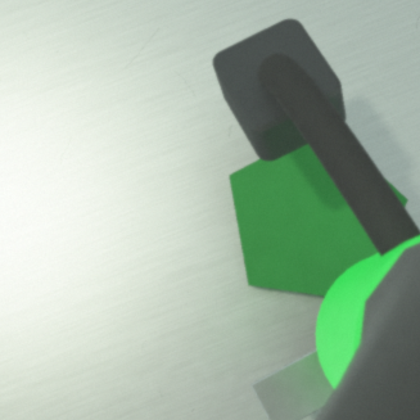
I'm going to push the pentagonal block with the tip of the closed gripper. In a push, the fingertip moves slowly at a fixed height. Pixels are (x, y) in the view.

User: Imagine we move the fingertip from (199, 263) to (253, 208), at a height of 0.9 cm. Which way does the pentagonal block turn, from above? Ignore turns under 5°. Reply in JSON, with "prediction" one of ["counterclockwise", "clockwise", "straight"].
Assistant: {"prediction": "clockwise"}
